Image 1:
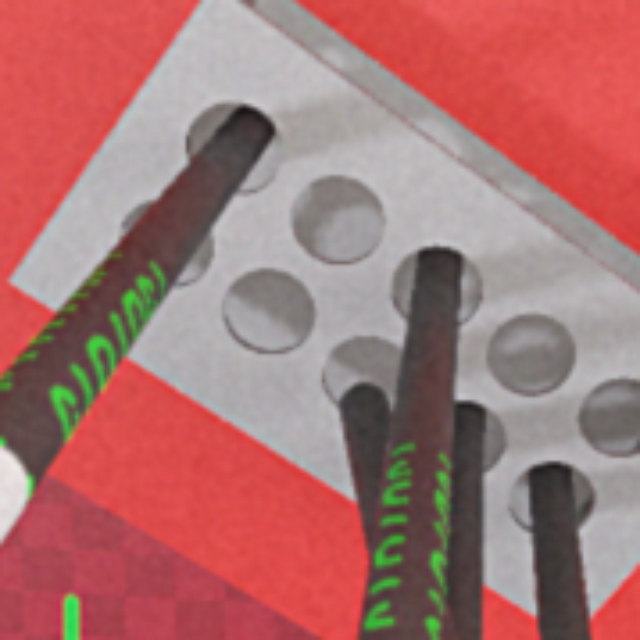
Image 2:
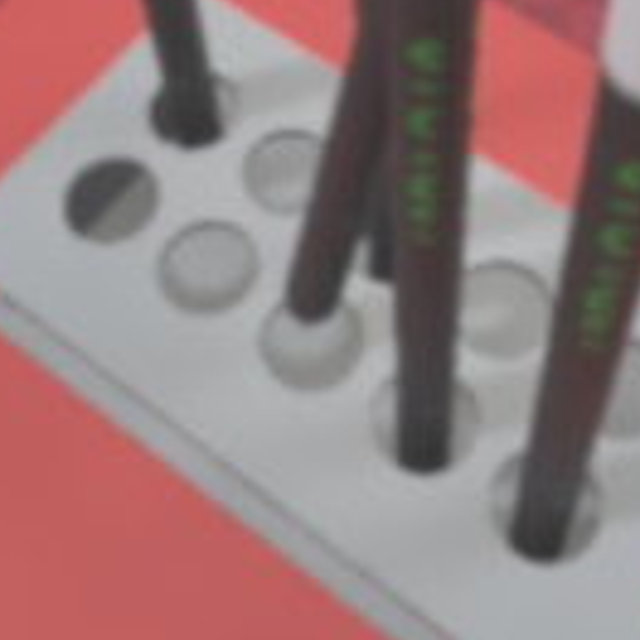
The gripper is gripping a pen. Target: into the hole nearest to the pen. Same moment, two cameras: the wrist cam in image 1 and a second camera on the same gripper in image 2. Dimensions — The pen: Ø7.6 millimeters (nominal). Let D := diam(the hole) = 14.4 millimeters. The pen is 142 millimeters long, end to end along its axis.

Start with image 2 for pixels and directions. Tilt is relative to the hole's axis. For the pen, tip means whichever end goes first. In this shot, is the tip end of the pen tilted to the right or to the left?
It's tilted to the left.

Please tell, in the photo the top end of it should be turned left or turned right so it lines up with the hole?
left

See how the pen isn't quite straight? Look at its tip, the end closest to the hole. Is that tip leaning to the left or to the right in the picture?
Left

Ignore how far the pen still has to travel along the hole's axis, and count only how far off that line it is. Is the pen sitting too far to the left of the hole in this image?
Yes

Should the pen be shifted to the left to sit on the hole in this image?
No

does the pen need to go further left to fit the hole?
no
